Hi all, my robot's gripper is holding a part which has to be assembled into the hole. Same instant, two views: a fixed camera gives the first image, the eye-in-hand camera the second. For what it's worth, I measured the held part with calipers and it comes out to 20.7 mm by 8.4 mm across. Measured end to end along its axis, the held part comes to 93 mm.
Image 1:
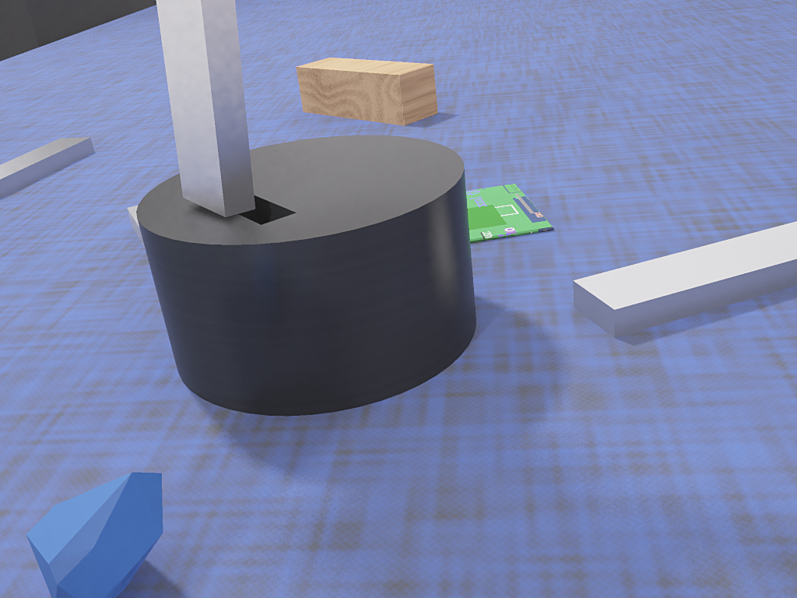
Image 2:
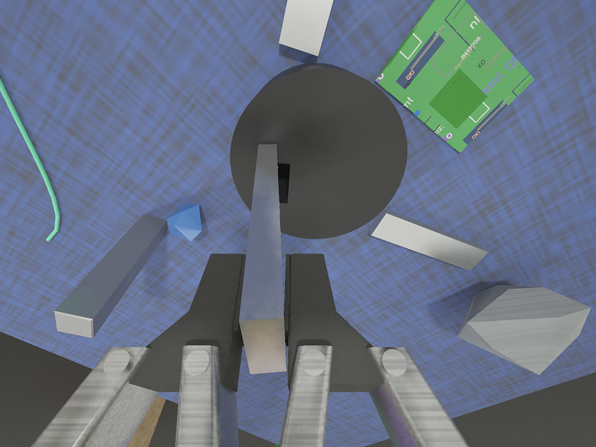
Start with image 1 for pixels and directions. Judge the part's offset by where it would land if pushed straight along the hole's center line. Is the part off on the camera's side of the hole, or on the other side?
the other side
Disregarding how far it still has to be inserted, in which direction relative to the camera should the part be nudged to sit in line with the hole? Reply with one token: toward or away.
toward
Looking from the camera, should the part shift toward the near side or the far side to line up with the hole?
Near side
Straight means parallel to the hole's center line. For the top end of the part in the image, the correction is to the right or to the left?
left
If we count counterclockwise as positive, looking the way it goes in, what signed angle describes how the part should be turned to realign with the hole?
-5°
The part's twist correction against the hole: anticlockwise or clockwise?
The twist correction is clockwise.
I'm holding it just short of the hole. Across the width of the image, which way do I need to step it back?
To the right.
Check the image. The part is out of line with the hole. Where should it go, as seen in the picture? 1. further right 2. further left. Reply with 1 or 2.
1
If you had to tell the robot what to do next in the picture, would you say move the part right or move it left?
I'd say move it right.
